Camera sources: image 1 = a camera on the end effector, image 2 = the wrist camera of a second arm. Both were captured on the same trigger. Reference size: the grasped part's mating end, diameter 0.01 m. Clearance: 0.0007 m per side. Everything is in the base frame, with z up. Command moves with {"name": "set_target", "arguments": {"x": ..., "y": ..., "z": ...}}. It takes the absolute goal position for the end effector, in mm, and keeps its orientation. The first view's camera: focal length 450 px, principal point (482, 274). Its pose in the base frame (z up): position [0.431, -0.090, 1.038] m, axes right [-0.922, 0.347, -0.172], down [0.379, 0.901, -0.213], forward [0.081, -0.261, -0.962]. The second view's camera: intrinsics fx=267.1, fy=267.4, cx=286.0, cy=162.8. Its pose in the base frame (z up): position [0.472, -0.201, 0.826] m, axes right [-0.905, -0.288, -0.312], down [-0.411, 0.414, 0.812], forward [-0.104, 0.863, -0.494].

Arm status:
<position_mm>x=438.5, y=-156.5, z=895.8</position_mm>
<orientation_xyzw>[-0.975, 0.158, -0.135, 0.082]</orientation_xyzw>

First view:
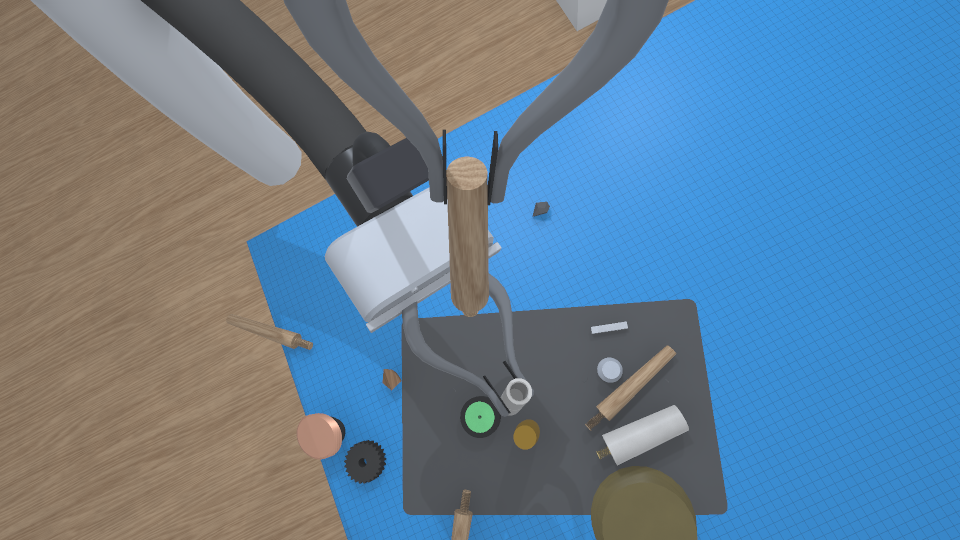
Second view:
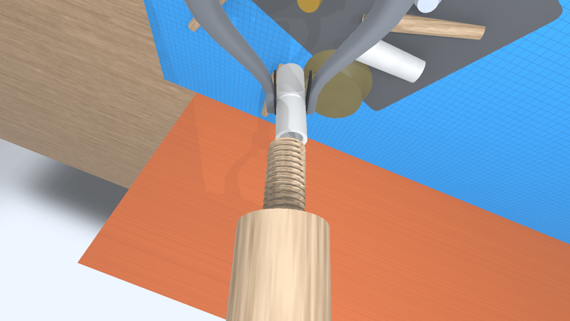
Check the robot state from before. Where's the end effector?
x=438.5, y=-156.5, z=895.8

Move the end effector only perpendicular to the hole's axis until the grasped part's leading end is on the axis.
{"name": "set_target", "arguments": {"x": 420.9, "y": -109.4, "z": 896.3}}
